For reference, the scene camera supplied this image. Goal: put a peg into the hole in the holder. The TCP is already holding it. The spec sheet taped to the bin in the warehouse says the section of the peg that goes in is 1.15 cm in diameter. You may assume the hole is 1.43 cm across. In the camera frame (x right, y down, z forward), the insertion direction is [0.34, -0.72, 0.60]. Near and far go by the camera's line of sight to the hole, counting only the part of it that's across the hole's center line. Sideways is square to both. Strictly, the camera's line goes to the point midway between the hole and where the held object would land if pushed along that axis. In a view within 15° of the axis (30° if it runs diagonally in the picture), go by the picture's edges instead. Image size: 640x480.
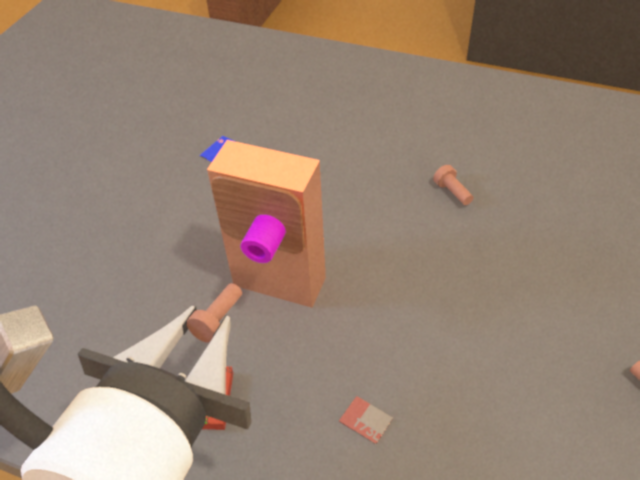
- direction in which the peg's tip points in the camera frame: [0.45, -0.58, 0.68]
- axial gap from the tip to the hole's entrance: 34.1 mm
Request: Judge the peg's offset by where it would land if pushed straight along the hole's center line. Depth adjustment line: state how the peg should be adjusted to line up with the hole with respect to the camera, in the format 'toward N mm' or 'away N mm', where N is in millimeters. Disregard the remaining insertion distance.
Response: toward 3.2 mm
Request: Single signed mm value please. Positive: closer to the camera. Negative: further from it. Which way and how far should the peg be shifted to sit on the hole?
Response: 3.2
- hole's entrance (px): (256, 252)
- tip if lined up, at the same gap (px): (236, 288)
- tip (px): (234, 290)
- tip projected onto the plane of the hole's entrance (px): (254, 254)
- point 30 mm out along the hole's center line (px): (238, 283)
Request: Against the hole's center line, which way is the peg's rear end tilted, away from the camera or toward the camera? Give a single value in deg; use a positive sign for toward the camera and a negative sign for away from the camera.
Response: 6
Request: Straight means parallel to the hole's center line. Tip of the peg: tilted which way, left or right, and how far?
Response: 10° to the right
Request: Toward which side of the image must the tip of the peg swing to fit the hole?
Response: Left
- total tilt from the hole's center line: 11°
